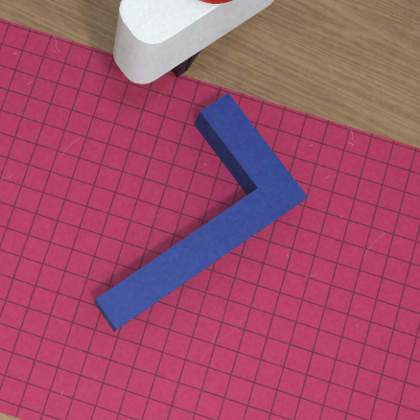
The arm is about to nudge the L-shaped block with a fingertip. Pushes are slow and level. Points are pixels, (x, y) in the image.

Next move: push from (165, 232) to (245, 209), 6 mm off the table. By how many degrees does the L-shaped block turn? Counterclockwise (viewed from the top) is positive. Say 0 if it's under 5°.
0
